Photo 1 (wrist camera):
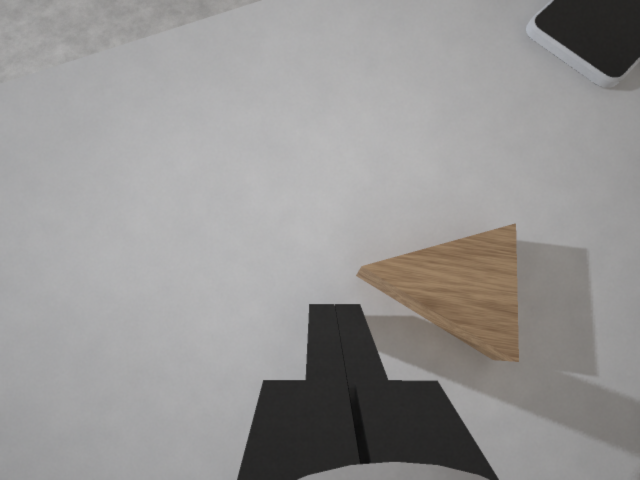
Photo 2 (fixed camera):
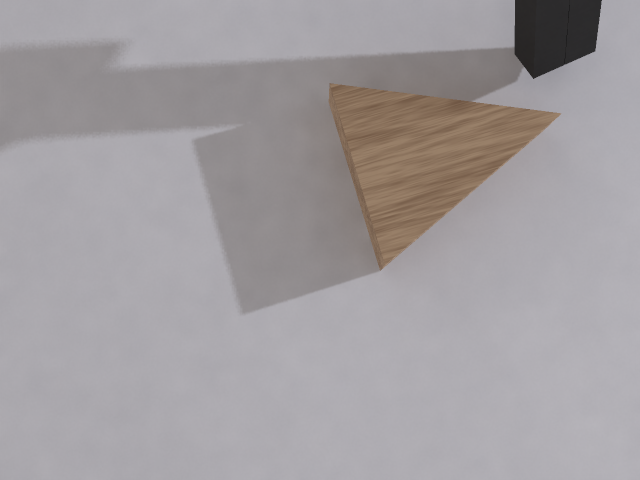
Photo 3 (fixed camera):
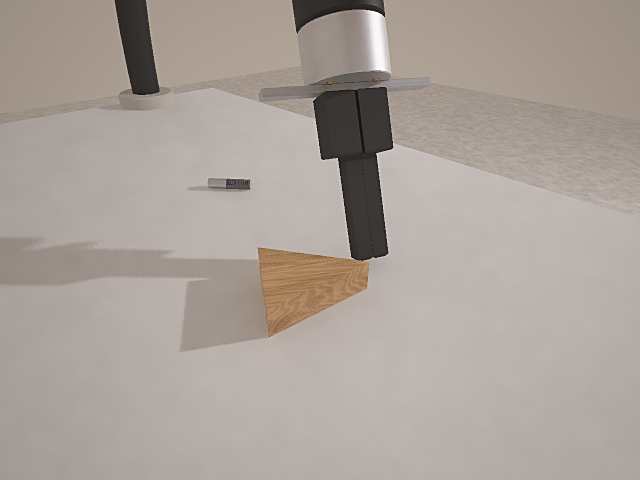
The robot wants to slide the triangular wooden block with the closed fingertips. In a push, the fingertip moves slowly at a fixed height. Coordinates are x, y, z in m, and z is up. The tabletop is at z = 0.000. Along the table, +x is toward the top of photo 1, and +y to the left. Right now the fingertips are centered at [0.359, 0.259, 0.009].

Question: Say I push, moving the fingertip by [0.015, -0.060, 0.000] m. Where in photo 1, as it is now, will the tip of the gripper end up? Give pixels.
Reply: [452, 286]

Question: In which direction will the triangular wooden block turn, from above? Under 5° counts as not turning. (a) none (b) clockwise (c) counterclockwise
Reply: b

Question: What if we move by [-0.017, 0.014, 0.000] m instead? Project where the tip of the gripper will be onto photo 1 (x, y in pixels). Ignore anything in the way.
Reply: [305, 352]

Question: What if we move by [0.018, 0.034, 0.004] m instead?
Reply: [265, 277]
